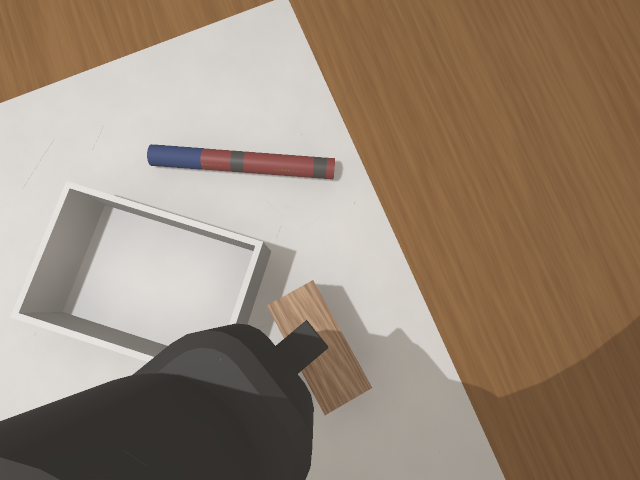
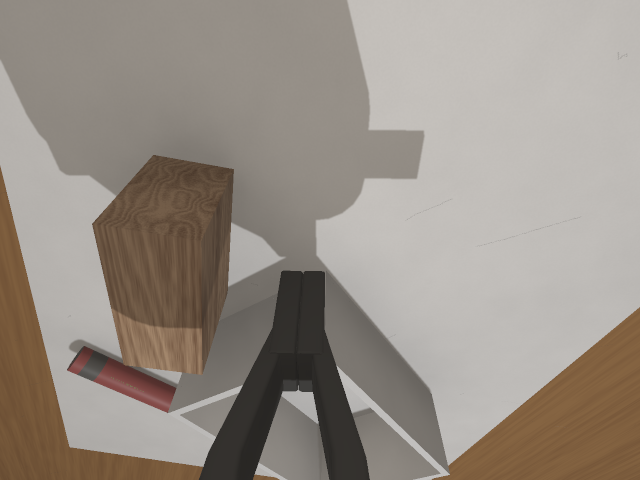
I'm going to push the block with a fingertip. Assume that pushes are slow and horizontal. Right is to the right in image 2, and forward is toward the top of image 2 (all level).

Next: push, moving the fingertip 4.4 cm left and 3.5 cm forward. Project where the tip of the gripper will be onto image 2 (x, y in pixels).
[186, 224]

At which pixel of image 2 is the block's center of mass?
[178, 267]

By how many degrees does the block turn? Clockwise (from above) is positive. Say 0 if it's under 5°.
-32
